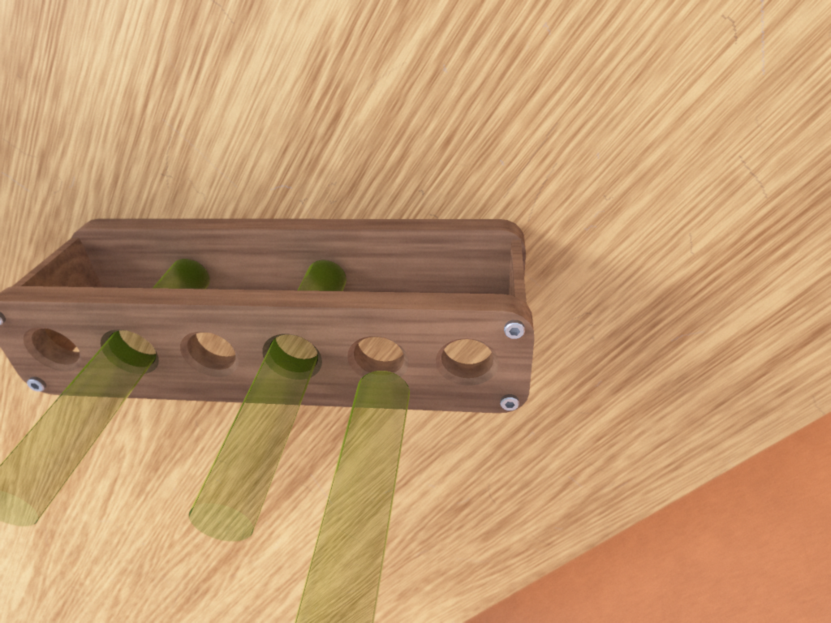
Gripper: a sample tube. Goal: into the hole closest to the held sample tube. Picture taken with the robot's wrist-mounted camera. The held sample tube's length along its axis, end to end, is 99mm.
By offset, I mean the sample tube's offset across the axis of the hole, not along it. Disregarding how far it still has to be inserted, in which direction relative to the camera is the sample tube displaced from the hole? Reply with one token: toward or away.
toward

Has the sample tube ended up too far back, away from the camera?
No

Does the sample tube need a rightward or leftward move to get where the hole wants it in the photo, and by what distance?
Leftward, 3 mm

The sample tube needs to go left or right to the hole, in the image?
Left
